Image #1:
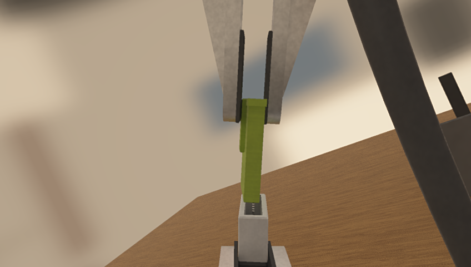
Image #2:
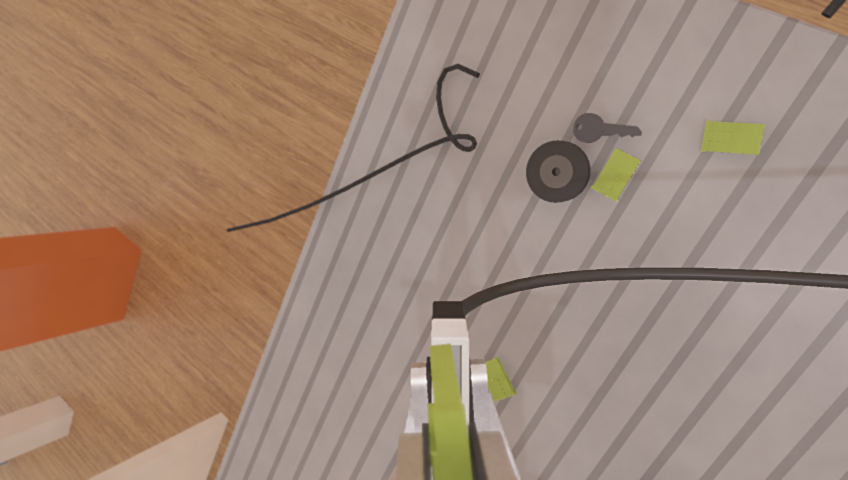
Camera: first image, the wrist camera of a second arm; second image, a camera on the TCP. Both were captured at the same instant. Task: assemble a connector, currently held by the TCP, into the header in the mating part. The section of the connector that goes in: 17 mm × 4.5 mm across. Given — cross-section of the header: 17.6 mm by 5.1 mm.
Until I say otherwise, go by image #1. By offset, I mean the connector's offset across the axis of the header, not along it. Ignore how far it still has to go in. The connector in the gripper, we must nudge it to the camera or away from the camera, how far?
To the camera, 1.7 mm.
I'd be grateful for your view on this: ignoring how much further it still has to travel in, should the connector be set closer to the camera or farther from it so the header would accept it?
closer
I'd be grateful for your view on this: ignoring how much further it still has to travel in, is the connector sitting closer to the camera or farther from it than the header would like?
farther
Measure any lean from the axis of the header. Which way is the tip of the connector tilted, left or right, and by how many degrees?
Left, 3 degrees
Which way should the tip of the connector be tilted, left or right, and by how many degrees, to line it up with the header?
Right, 3 degrees
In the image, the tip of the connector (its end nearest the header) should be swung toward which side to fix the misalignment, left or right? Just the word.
right
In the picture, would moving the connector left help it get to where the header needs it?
No
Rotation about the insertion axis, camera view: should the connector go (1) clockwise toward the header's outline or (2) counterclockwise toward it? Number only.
1
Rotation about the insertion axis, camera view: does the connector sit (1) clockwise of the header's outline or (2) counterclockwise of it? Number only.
2
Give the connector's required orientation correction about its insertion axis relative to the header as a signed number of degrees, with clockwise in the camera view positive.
5°
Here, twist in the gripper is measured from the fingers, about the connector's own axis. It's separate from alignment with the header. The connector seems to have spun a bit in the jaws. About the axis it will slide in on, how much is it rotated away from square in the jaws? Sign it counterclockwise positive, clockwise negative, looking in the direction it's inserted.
5°
